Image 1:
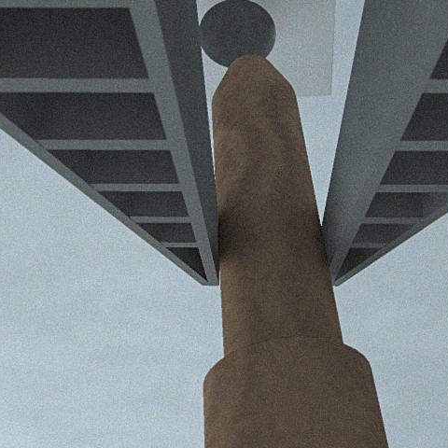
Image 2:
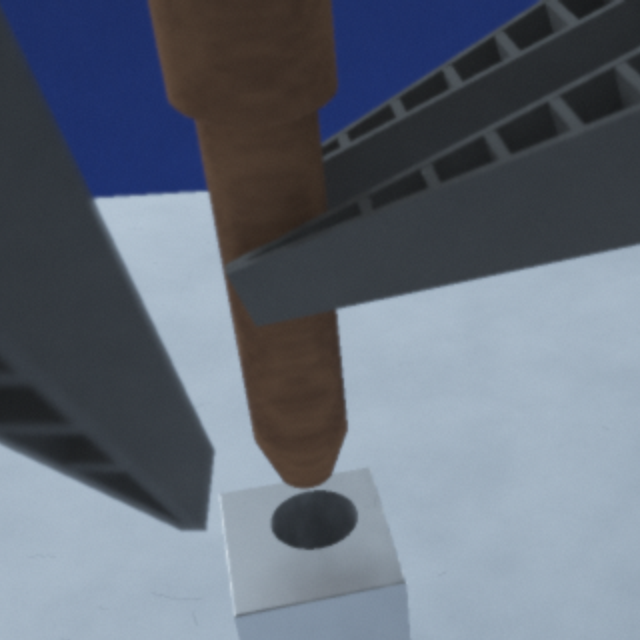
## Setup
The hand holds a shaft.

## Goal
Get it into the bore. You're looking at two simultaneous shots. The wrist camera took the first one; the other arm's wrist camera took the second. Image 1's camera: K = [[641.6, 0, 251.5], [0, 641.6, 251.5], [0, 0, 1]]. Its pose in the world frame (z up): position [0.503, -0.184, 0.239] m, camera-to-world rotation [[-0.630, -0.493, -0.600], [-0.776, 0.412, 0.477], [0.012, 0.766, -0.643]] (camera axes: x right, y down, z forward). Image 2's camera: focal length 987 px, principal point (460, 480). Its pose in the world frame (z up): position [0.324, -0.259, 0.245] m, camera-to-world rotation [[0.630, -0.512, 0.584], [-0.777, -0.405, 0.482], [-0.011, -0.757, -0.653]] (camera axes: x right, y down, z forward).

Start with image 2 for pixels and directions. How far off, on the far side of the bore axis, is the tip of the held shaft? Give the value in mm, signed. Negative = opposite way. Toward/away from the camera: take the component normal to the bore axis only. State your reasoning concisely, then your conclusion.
Image 2: leading end at (306, 469), bore at (314, 518)
Image 1: leading end at (250, 75), bore at (237, 35)
Let g be the gap along the axis, d the offset away from image 2's camera, and s the offset to the right in image 2
s ≈ -0.2 mm
In image 2 it looks 10.9 mm out along the axis: 0.74 g + 0.67 d = 10.9
In image 1 it looks 3.3 mm across the axis (right is positive): -1.0 d - 0.02 s = 3.3
Solving: g = 17.7 mm, d = -3.3 mm
Answer: -3.3

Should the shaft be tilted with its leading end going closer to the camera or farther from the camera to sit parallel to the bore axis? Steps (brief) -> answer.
Leading end at (306, 469)
50 mm back along its center line: (279, 272)
If it were straight, that would be at (276, 264)
The difference has a component of 7.8 px closer to the camera
At about 2.62 px/mm, that's 7.8 / 2.62 = 3.0 mm
Its rear end leans asin(3.0 / 50) = 3° that way, so its leading end points farther from the camera
Answer: Closer

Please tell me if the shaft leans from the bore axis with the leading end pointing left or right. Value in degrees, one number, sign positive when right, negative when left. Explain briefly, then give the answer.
Leading end at (306, 469)
50 mm back along its center line: (279, 272)
If it were straight, that would be at (276, 264)
The difference has a component of 1.6 px right
At about 5.47 px/mm, that's 1.6 / 5.47 = 0.3 mm
Its rear end leans asin(0.3 / 50) = 0° that way
Answer: 0
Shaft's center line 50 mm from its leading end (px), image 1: (268, 226)
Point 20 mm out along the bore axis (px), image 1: (237, 80)
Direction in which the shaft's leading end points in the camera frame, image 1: [-0.07, -0.76, 0.65]
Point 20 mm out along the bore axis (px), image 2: (304, 452)
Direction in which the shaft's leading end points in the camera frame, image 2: [-0.01, 0.72, 0.70]
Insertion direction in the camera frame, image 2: [0.01, 0.76, 0.65]
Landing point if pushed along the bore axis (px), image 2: (315, 528)
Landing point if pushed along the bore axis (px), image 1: (249, 35)

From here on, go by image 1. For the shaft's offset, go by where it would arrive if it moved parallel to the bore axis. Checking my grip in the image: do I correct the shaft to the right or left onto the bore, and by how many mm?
Left, 3.3 mm
